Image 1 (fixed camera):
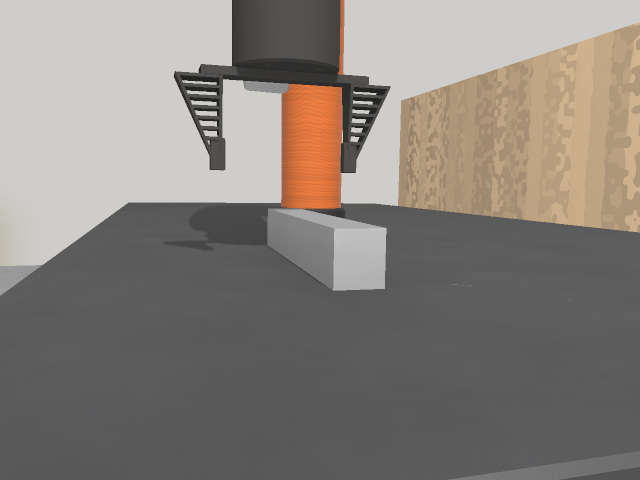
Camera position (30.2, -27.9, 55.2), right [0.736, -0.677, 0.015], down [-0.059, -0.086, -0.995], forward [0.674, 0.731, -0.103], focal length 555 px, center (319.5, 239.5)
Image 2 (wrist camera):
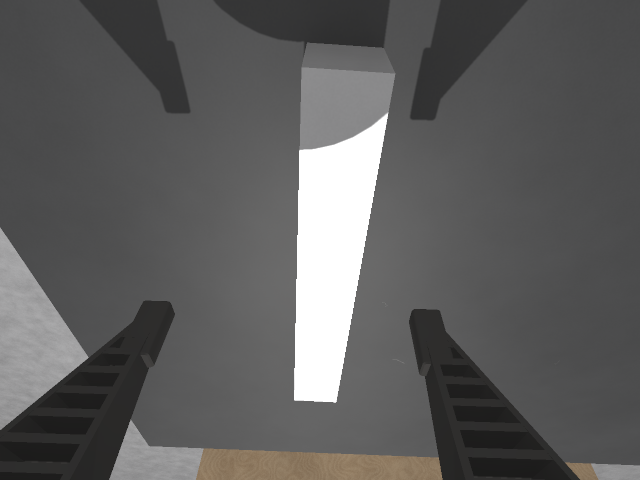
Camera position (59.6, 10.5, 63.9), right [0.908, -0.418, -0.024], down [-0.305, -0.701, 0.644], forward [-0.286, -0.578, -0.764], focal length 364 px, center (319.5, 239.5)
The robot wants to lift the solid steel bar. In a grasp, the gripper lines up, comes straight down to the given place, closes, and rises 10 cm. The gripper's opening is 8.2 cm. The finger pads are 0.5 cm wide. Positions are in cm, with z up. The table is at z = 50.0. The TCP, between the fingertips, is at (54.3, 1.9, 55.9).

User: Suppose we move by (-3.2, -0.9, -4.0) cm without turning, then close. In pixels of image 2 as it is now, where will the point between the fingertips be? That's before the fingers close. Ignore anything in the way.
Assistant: (247, 272)

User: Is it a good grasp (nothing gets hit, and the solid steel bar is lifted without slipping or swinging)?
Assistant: No

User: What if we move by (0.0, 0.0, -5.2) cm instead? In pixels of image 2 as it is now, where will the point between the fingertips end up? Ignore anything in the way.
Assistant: (301, 221)

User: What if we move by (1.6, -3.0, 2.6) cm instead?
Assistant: (370, 418)
